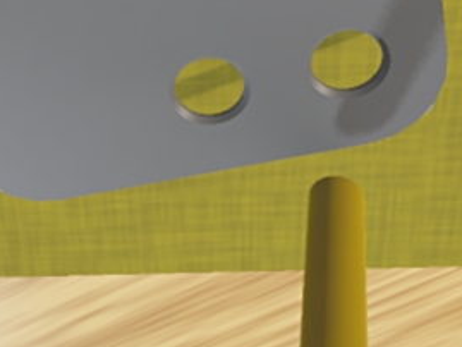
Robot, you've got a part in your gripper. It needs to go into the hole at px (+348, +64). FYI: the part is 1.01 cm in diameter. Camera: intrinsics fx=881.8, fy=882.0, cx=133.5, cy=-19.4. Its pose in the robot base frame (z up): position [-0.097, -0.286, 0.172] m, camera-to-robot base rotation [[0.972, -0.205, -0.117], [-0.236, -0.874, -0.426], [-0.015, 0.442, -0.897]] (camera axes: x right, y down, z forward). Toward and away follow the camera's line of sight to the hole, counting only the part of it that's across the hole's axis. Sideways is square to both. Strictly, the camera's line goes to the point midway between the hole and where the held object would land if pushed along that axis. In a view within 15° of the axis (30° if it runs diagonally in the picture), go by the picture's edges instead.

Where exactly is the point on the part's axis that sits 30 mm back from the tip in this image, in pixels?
(334, 322)
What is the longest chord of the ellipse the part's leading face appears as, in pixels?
56 px
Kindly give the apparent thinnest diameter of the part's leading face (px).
43 px
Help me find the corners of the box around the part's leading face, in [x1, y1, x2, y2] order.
[308, 175, 364, 219]
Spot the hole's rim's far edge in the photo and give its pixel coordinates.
(357, 92)
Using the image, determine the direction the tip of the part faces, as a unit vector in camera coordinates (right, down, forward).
[0.21, -0.43, 0.88]
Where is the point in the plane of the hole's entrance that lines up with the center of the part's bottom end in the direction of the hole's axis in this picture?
(328, 169)
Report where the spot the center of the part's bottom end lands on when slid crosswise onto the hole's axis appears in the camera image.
(357, 89)
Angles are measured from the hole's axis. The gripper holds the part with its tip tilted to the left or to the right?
The tip is tilted to the right.
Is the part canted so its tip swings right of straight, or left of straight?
Right
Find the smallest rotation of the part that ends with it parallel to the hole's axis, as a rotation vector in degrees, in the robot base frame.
[3, 11, 0]
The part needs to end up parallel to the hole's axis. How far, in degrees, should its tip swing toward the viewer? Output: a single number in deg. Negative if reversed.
4
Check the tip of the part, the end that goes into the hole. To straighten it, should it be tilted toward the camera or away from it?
Toward the camera
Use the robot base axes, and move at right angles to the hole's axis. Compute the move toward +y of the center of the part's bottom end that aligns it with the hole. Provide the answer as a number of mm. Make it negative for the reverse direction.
22.9
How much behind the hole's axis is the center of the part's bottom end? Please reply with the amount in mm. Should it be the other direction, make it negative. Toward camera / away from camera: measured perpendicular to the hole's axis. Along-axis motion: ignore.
21.9
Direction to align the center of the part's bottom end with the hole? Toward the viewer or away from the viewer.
Toward
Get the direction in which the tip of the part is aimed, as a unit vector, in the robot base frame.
[0.19, -0.05, -0.98]
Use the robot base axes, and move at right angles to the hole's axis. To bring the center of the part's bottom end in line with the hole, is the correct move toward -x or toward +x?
+x
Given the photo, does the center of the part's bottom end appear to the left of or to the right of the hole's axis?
Left
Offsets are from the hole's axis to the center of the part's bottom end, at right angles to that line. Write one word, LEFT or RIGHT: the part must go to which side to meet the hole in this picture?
RIGHT
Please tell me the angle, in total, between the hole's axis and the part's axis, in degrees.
11 degrees
